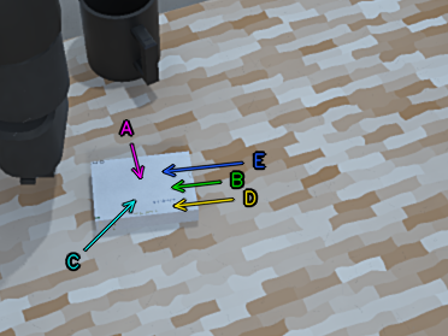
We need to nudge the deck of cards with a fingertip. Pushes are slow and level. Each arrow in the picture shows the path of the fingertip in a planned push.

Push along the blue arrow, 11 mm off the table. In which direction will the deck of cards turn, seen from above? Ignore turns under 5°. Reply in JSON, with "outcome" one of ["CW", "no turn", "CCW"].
{"outcome": "CCW"}
